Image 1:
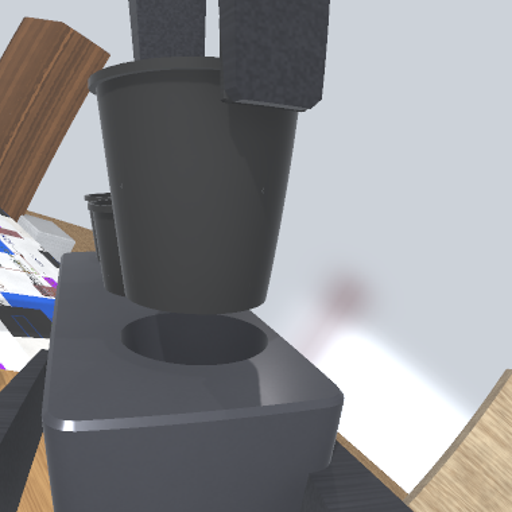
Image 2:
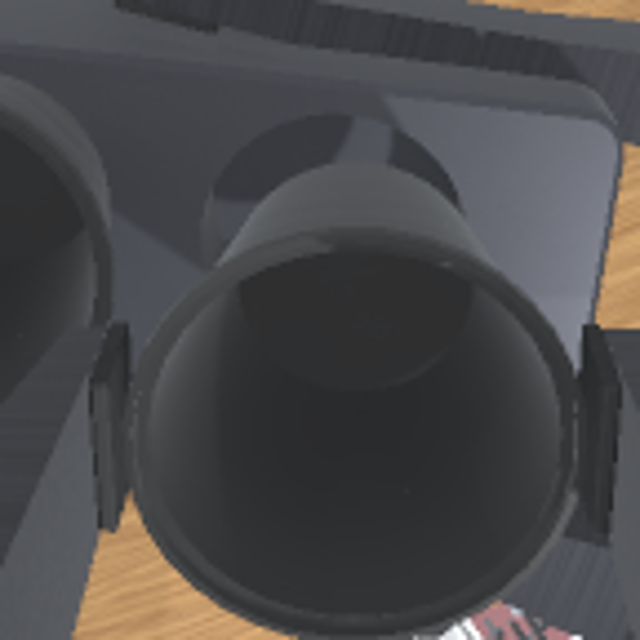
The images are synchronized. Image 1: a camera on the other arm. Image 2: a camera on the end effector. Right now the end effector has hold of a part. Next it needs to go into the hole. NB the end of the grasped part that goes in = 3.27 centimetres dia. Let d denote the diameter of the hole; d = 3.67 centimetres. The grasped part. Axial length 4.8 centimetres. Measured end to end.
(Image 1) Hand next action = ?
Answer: Move the part 3 mm to the far side. Then push it straight in.
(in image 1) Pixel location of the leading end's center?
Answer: [195, 292]
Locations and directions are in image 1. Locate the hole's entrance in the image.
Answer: [194, 334]
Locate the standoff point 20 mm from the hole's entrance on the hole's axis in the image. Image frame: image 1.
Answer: [196, 254]
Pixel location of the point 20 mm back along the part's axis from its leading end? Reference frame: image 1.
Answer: [197, 206]
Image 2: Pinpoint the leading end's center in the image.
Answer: [355, 281]
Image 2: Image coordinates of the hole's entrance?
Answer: [334, 242]
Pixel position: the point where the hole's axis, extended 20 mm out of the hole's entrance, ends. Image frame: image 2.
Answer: [331, 297]
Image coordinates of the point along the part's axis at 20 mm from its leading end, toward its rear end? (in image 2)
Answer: [355, 343]
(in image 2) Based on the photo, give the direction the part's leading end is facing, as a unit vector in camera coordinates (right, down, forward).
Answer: [0.01, -0.32, 0.95]
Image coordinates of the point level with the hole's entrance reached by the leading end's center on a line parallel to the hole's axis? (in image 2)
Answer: [356, 251]
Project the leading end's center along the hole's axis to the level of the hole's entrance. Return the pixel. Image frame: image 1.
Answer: [193, 339]
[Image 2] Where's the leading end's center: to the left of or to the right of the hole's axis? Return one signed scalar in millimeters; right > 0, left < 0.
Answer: +3
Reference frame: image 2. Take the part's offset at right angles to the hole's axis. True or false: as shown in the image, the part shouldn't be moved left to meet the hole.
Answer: False
